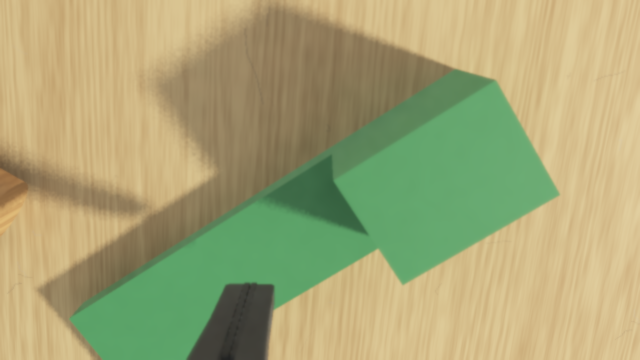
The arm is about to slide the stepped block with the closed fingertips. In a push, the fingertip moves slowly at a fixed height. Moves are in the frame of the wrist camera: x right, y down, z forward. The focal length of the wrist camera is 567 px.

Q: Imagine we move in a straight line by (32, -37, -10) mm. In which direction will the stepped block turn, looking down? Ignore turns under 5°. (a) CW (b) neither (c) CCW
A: a

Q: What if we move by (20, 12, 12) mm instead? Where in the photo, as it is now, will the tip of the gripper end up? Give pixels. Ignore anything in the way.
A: (330, 327)

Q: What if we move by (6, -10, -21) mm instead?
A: (268, 263)

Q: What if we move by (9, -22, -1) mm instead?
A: (285, 202)

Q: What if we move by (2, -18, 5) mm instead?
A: (261, 215)
